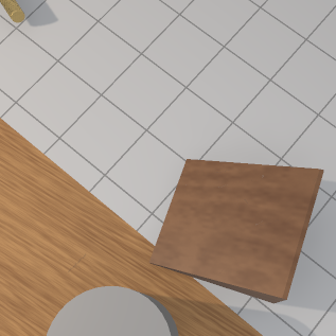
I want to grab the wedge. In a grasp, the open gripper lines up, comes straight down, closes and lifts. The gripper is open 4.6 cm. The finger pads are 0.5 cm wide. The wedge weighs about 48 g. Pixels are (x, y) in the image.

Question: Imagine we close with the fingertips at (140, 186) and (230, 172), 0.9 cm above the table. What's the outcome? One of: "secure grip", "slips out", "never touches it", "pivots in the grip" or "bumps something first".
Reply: bumps something first
